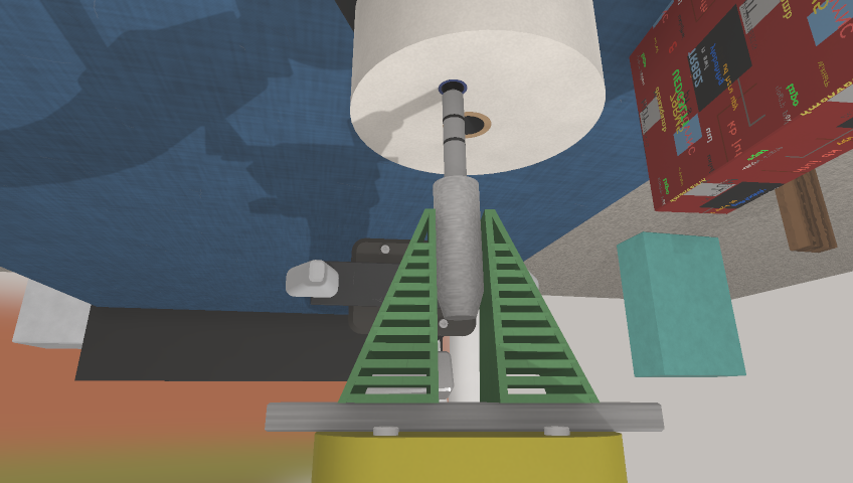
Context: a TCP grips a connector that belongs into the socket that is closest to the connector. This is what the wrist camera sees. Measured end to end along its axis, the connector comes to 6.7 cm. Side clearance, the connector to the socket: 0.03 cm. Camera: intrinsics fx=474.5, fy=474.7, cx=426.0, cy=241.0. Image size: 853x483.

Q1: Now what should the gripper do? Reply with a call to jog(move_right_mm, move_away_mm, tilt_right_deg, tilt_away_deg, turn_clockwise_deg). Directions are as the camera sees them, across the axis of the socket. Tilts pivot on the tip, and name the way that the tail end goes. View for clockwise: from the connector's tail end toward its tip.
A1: jog(0.1, 0.1, 0, 0, 0)
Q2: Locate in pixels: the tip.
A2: [452, 93]
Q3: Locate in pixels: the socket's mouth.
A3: [452, 88]
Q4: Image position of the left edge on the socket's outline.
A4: [441, 89]
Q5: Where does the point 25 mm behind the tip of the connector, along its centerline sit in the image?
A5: [455, 169]
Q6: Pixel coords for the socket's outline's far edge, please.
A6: [452, 95]
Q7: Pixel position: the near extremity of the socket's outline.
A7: [452, 81]
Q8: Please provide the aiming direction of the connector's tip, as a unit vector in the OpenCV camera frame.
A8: [-0.01, -0.95, 0.30]
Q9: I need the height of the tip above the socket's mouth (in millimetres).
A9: 1.9
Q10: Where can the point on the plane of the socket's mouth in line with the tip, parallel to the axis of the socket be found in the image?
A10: [452, 88]
